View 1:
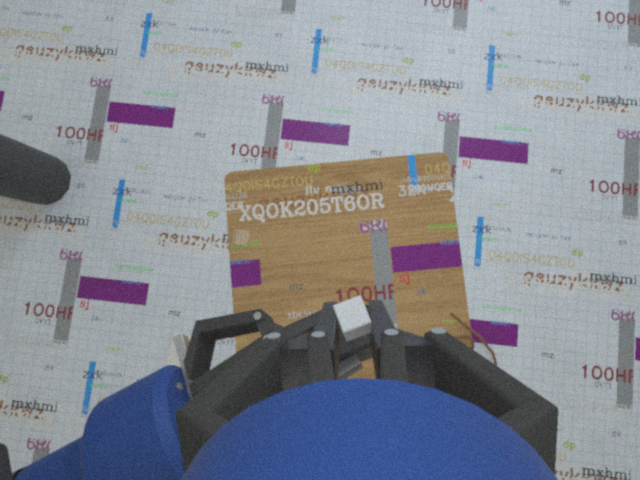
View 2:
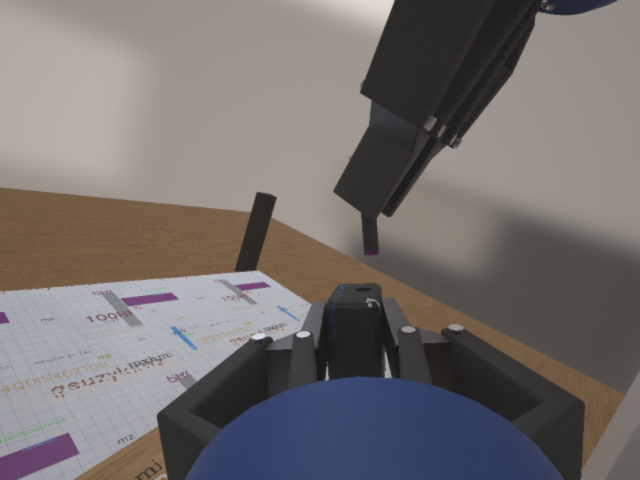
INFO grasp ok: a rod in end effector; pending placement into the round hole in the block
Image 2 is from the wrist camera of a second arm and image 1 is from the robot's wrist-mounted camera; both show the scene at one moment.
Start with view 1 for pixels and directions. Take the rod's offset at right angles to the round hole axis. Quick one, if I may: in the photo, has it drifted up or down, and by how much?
Down, 5 mm
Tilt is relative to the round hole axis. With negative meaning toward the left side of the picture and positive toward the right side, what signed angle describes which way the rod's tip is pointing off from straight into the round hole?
+4°
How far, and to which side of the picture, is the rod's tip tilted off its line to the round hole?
4° to the right
